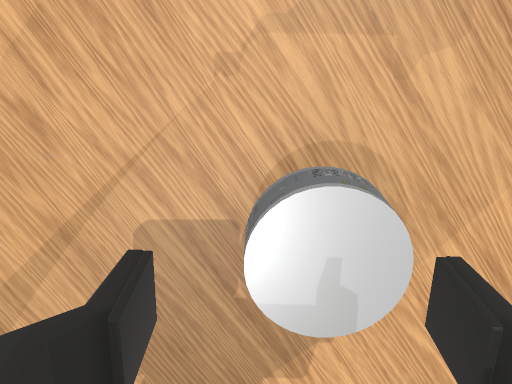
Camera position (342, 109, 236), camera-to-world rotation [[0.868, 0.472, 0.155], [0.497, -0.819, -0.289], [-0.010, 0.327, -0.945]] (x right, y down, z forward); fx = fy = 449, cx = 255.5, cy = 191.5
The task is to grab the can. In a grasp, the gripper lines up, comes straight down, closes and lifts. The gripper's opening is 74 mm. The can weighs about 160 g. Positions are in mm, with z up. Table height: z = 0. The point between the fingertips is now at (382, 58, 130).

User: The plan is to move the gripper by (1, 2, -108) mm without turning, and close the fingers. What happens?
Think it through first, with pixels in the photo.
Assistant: Open fingertips: (207, 168) and (355, 171)
Their height above the table: 22 mm
Way in: a finger hits the can at (361, 191).
Answer: A finger hits the can on the way in.

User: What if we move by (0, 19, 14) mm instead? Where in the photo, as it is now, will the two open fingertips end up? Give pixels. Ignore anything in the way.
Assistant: (177, 255) and (500, 262)

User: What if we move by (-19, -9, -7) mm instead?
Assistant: (86, 264) and (346, 270)

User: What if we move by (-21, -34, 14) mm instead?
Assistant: (11, 377) and (300, 383)

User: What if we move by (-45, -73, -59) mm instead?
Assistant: (15, 297) and (189, 300)

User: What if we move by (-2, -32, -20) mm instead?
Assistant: (121, 325) and (345, 329)

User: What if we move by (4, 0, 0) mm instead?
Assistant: (170, 293) and (442, 298)
